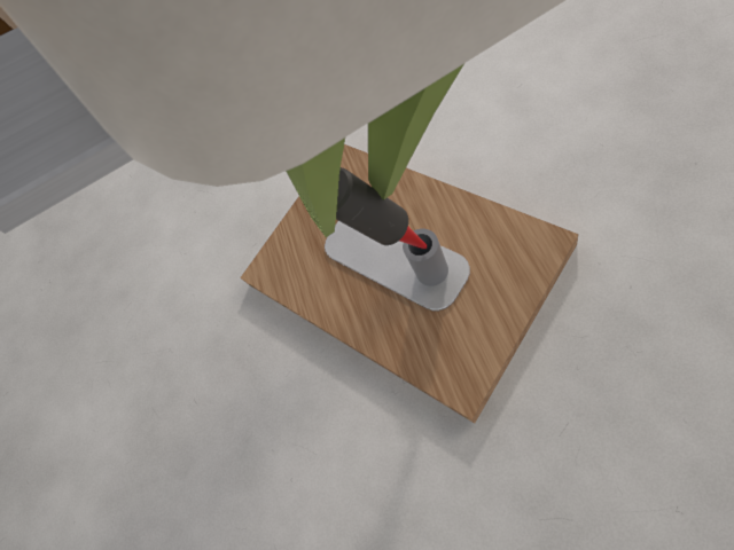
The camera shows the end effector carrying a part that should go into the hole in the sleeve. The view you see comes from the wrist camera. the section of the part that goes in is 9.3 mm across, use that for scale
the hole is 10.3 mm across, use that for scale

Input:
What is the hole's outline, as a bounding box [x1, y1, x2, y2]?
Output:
[408, 233, 432, 255]
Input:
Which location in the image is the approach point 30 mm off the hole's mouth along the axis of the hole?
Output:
[403, 207]
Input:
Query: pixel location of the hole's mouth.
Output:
[420, 244]
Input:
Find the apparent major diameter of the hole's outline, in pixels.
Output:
25
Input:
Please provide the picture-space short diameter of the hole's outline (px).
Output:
21
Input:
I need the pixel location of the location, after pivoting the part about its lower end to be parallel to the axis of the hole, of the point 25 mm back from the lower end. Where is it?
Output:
[411, 216]
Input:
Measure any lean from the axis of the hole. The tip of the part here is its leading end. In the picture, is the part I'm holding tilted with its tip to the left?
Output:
No
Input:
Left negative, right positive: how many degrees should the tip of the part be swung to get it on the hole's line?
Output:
-19°
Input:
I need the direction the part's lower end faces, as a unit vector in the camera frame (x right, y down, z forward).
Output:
[0.58, 0.26, 0.77]
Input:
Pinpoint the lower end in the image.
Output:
[424, 246]
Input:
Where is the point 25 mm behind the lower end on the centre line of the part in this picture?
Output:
[391, 226]
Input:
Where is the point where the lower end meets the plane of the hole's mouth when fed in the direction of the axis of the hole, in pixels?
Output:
[426, 249]
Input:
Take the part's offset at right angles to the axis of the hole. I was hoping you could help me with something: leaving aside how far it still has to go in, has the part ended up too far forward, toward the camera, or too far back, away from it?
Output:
forward
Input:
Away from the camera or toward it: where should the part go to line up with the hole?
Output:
Away from it
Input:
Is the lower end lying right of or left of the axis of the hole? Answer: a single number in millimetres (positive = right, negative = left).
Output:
1
